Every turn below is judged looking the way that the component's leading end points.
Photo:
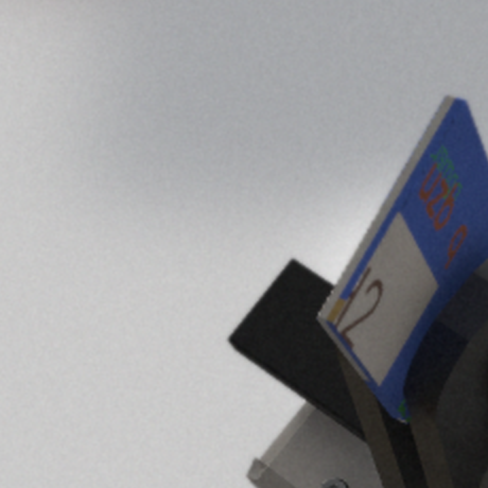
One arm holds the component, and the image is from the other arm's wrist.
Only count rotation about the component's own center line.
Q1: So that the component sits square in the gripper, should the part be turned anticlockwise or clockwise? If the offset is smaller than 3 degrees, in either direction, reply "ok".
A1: anticlockwise
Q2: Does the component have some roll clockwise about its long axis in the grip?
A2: yes
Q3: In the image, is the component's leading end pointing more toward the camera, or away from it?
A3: toward
